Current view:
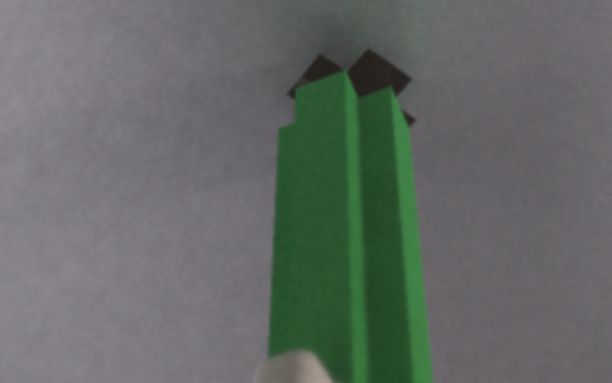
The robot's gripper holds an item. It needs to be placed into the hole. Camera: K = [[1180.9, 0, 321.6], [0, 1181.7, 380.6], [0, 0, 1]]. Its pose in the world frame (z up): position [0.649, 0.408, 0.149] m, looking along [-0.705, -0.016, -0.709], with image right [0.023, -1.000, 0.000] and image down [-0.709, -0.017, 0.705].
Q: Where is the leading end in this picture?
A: (343, 124)

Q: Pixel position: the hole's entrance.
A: (352, 107)

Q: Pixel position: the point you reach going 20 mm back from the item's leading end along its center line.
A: (346, 225)

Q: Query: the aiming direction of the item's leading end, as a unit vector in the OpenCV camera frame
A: [0.00, -0.71, 0.71]

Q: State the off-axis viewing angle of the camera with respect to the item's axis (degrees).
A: 33 deg

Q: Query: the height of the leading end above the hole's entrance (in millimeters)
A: 4.4 mm

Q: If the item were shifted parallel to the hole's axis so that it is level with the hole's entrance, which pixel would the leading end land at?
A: (343, 104)

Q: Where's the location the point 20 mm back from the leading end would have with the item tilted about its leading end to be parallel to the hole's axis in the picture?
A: (346, 225)

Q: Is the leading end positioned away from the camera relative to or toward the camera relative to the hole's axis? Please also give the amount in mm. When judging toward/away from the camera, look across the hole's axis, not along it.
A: Toward, 0.4 mm

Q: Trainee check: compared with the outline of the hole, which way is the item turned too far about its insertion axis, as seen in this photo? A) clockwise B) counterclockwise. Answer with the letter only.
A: A

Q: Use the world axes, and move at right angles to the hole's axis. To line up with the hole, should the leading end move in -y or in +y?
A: -y

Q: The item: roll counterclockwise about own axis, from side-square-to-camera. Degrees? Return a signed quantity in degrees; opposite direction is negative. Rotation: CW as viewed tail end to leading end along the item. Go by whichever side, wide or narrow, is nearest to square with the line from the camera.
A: 21

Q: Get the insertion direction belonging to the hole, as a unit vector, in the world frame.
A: [0.00, 0.00, -1.00]

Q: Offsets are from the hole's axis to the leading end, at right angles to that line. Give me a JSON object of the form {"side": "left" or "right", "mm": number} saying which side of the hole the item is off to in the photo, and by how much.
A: {"side": "left", "mm": 1.1}

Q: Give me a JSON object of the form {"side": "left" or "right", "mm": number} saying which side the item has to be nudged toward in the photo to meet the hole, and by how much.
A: {"side": "right", "mm": 1.1}

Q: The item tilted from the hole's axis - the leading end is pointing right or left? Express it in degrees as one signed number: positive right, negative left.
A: 0

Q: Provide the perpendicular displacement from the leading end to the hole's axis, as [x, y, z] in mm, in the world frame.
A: [-0.3, -1.1, 0.0]

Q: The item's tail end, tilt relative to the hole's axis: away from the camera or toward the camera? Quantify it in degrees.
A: 0 deg

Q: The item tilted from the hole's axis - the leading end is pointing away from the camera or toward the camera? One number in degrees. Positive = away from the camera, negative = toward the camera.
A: 0
